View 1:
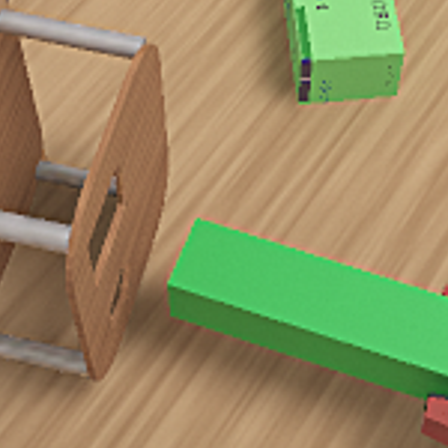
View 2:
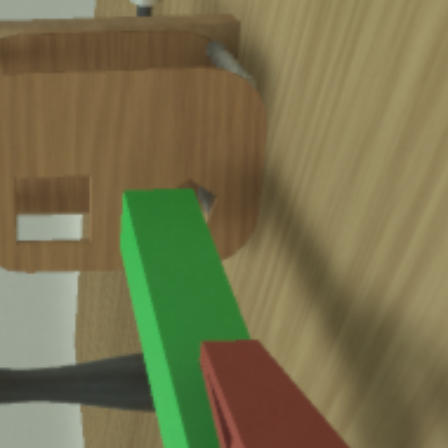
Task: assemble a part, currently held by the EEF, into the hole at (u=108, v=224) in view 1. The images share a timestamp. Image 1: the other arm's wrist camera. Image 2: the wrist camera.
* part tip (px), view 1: x=183, y=266
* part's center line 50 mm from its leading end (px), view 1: x=403, y=337
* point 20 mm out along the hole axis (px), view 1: x=204, y=244
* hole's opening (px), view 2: x=53, y=211
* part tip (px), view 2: x=155, y=218
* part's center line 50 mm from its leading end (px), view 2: x=202, y=373
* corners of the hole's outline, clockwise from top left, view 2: x=16, y=179, x=90, y=177, x=89, y=241, x=18, y=243
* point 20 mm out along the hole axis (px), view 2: x=59, y=252
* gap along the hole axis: 14 mm
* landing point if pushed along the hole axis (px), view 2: x=146, y=192
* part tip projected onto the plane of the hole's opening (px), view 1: x=123, y=254
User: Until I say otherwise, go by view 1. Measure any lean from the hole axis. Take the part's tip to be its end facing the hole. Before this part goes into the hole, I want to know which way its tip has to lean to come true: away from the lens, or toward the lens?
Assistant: Toward the lens
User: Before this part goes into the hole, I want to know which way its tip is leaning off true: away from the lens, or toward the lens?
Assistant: Away from the lens
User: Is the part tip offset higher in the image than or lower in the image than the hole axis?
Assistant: lower
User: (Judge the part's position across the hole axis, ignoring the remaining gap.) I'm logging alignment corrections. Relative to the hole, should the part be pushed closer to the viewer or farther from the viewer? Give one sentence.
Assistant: It should be pushed closer to the viewer.
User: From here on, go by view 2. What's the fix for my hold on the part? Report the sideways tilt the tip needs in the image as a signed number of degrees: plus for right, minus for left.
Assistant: -2°
